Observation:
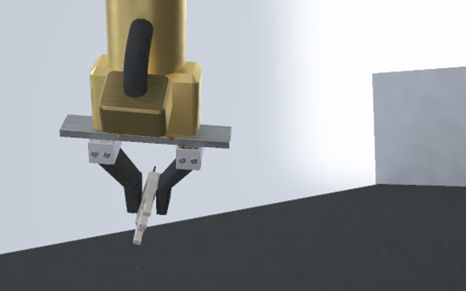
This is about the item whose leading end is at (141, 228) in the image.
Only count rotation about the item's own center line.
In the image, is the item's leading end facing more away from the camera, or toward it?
Toward
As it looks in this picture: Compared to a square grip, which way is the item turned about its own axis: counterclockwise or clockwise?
Clockwise
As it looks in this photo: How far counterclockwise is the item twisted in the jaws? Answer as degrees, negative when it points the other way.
-16
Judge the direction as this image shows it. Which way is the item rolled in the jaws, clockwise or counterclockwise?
Clockwise
